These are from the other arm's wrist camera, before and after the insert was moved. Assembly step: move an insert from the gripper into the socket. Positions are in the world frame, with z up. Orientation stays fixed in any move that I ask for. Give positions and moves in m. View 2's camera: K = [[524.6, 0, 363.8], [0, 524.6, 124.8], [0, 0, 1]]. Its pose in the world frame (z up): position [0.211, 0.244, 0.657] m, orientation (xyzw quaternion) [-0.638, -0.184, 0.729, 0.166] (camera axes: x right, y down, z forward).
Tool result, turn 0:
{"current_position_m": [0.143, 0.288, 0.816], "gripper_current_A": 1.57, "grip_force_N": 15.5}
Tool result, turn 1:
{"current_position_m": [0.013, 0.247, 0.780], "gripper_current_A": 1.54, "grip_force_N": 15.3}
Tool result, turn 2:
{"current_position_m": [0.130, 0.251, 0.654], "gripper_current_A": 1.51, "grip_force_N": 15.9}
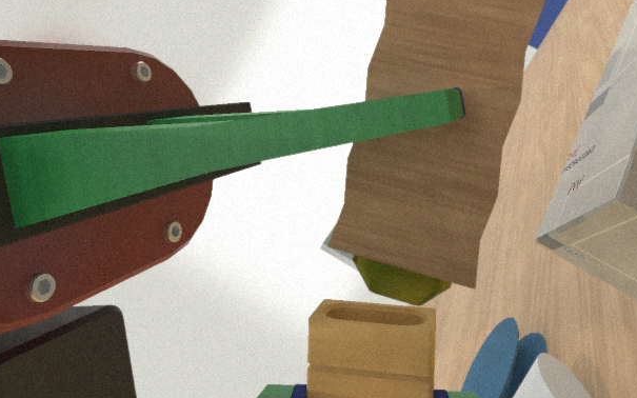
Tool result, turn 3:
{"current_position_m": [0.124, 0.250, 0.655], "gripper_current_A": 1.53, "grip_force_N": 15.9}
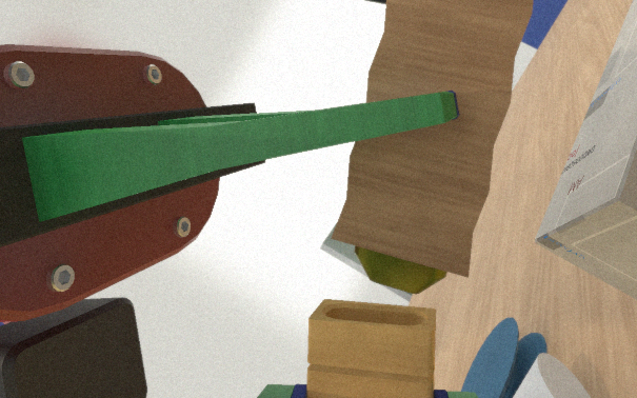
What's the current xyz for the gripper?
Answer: [0.124, 0.250, 0.655]
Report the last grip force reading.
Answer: 15.9 N
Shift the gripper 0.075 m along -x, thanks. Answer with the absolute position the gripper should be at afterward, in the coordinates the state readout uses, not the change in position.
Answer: [0.049, 0.250, 0.655]
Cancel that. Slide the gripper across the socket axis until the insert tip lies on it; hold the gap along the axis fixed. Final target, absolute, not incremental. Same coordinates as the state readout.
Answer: [0.120, 0.248, 0.658]
